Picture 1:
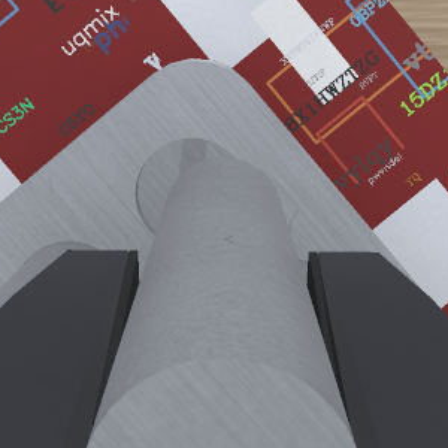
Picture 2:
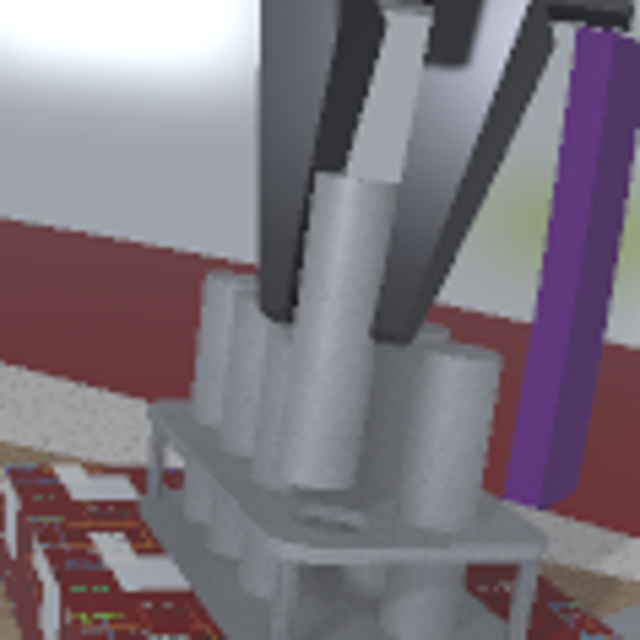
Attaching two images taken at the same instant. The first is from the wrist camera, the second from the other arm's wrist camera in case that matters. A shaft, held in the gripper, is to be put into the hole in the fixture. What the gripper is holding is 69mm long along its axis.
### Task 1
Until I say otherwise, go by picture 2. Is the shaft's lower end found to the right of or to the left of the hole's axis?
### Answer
Left
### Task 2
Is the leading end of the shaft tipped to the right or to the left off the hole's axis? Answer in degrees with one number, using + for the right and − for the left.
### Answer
-1
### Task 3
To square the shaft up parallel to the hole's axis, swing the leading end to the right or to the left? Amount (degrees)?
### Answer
1 deg right
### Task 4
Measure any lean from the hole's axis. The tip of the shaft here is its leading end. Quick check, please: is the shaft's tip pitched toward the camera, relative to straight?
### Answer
Yes
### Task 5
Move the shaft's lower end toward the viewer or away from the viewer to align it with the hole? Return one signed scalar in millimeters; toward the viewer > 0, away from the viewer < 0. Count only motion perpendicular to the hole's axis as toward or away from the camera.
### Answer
3.5
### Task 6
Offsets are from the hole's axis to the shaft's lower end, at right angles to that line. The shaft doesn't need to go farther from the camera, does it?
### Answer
No, it doesn't.
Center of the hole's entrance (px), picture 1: (191, 194)
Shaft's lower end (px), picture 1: (223, 215)
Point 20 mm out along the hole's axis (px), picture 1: (185, 218)
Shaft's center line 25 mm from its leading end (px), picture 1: (223, 268)
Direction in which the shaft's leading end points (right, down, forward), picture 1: [-0.02, -0.12, 0.99]
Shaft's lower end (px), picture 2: (313, 478)
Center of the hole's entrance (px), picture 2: (328, 517)
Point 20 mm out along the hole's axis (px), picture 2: (340, 434)
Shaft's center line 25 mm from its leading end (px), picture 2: (329, 372)
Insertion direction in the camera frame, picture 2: [-0.11, 0.94, 0.33]
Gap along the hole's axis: 7.8 mm
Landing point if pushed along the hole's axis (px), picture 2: (309, 510)
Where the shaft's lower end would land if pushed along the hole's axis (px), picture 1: (223, 206)
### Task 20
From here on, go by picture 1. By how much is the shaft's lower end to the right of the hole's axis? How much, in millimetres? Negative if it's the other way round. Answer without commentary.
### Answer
5.4
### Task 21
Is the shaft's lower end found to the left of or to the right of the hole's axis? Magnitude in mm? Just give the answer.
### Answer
5.4 mm right
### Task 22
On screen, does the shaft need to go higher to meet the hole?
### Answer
Yes
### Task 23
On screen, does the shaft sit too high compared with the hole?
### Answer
No
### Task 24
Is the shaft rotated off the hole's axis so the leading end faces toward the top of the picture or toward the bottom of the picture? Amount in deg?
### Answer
3 deg up
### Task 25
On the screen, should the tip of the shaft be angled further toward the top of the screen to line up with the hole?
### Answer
No
